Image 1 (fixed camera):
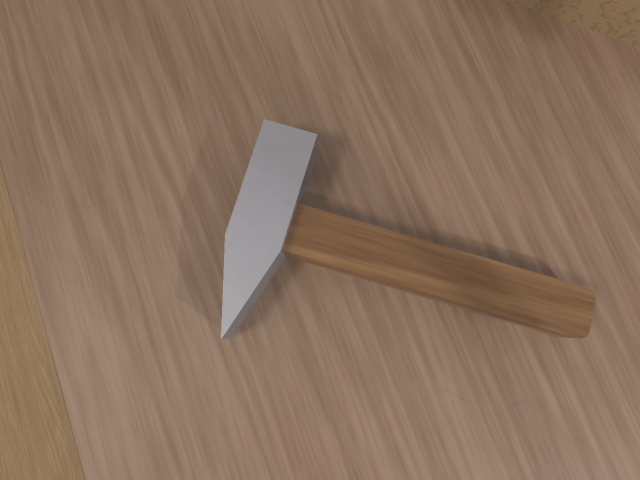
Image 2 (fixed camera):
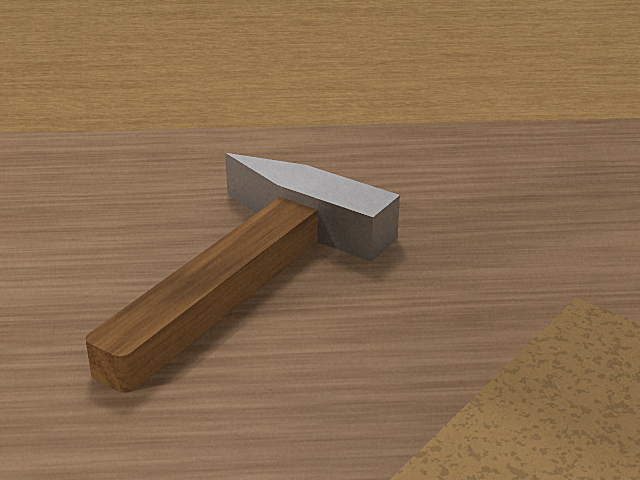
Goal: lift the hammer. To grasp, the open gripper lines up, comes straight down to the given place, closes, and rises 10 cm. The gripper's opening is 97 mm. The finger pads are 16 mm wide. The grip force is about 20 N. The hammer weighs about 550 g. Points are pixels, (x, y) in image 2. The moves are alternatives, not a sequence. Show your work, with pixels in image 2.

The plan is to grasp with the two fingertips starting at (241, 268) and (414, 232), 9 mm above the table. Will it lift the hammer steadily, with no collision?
Way in: a finger hits the hammer at (236, 245).
Answer: No.

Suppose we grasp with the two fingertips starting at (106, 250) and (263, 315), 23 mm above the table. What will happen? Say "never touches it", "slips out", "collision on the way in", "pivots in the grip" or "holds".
Way in: clear.
Between the pads: nothing. They close 2 mm short of it.
Answer: never touches it

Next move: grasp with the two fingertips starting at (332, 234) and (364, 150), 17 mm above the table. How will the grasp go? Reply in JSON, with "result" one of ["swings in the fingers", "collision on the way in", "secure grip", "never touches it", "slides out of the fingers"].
Way in: clear.
The fingers overlap it by 11 mm from their tips.
Width at the pads: 27 mm
Once gripped, the pads press on it about 5° from head-on.
Weight: about 550 g
Center of mass: (310, 211), 18 mm horizontally from the middle of where it's gripped
The pads can hold that.
Answer: {"result": "secure grip"}
